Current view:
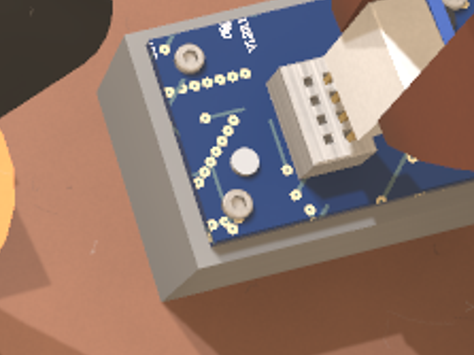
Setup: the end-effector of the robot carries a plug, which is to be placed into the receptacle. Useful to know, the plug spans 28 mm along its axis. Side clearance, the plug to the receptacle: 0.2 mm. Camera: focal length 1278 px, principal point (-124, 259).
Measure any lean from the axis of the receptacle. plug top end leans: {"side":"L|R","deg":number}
{"side":"L","deg":2}
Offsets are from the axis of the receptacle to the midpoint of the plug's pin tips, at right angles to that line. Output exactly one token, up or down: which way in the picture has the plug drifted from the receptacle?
down
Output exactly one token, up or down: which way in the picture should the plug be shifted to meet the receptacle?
up
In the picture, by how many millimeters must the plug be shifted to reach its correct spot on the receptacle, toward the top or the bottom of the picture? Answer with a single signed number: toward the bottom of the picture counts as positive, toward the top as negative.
-0.7 mm
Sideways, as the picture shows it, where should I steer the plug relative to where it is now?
Further left
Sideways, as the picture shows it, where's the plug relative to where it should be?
Too far right
